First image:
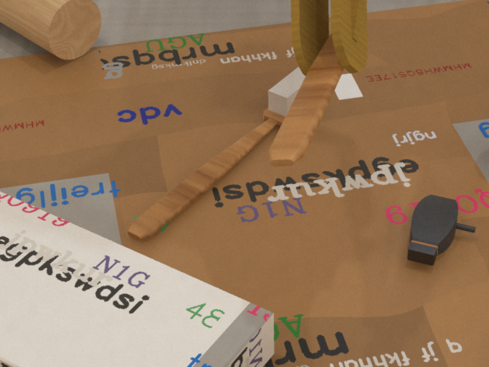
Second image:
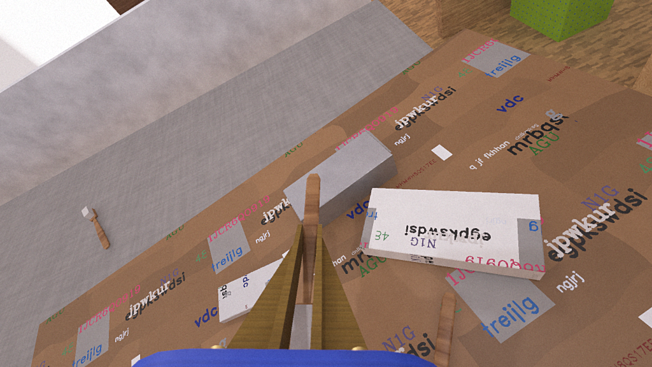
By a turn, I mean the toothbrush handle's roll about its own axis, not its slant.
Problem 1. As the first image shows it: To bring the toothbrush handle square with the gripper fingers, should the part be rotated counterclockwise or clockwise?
counterclockwise
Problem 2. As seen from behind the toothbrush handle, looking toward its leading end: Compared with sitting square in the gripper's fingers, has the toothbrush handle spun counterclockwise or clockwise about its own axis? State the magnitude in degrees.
6 degrees counterclockwise
